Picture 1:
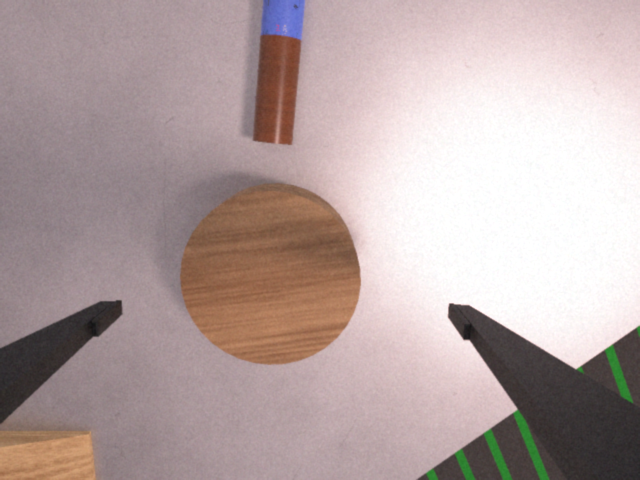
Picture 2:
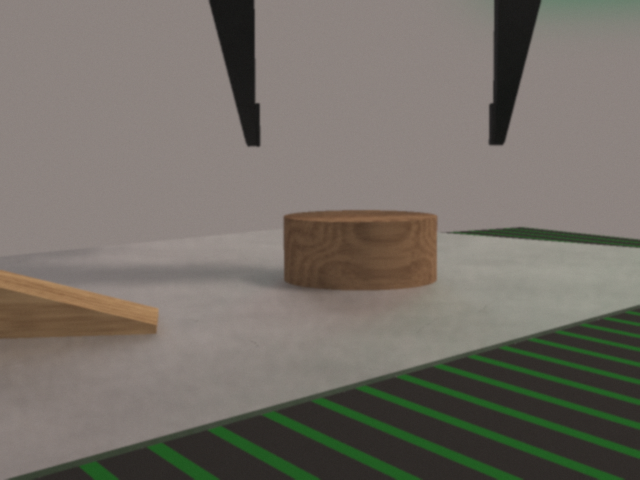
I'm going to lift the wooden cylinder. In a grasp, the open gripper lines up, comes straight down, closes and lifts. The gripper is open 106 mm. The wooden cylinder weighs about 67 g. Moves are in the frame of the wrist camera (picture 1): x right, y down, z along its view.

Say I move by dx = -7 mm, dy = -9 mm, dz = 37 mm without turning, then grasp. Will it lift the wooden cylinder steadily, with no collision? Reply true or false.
true

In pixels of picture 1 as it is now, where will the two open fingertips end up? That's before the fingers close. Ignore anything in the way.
(142, 271) and (407, 274)
